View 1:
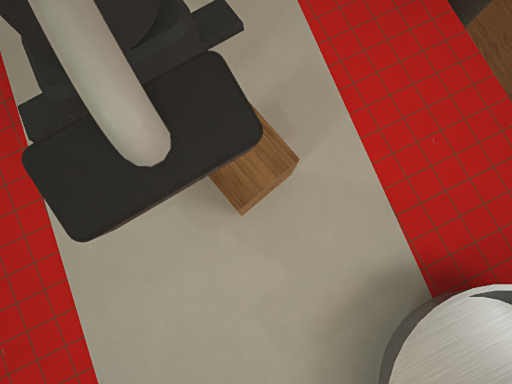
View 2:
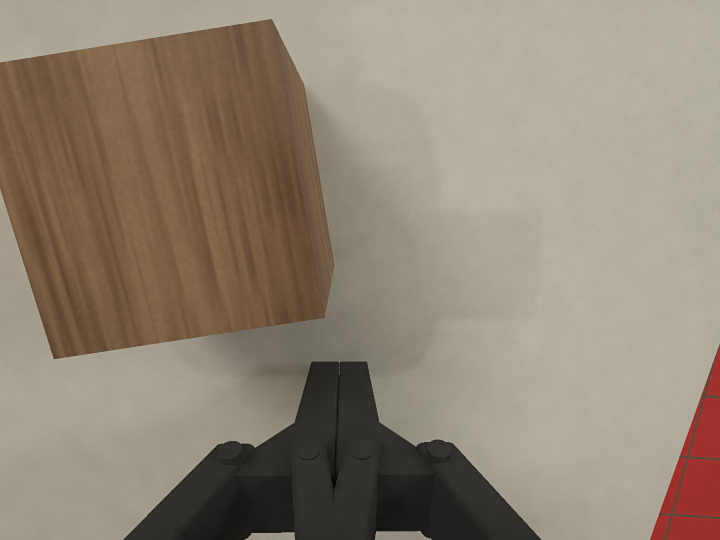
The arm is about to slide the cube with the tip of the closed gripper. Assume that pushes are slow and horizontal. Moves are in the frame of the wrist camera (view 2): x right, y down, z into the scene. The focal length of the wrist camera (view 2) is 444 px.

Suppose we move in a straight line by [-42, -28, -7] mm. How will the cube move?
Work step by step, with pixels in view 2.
The push goes from [339, 386] to [173, 281].
In view 2, it goes mostly left.
The center of mass is at [202, 195]. Projected to the push's height, it's at [221, 193].
The push's line passes below the center of mass.
Pushing left, below the center of mass, turns it clockwise.
Answer: It slides, and turns clockwise by about 25° (seen from above).
